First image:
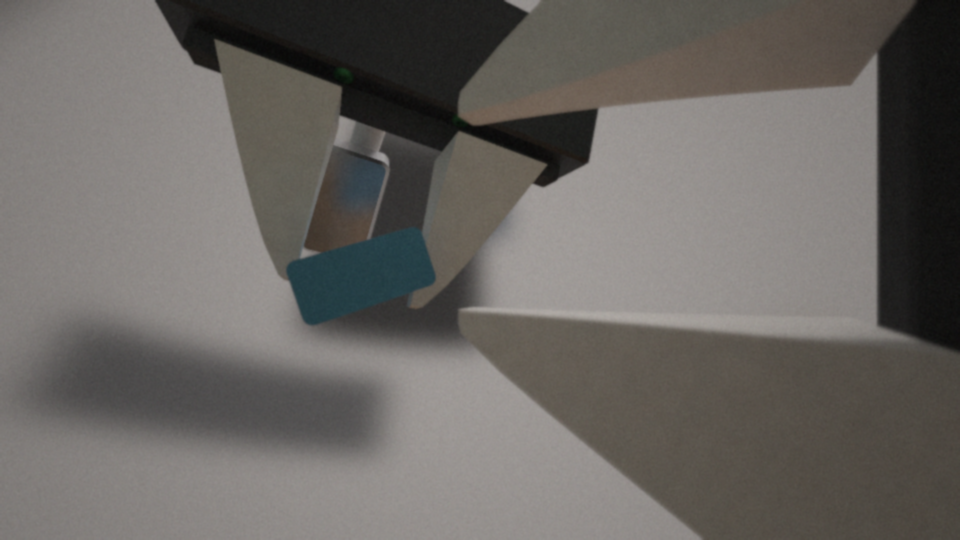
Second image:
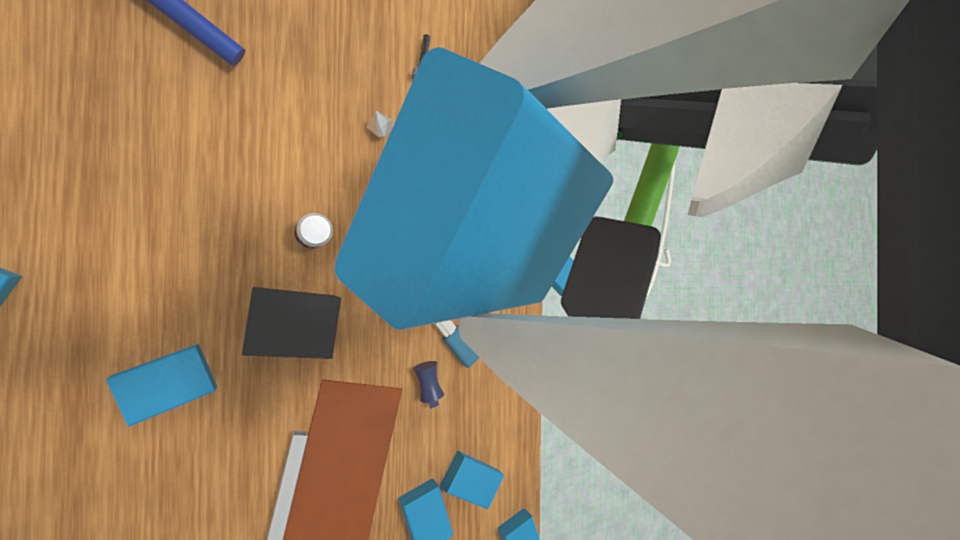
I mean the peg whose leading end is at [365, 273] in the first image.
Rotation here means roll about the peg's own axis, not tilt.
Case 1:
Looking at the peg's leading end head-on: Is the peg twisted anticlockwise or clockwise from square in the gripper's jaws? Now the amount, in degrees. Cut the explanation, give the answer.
32 degrees anticlockwise
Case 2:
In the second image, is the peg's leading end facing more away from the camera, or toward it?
away
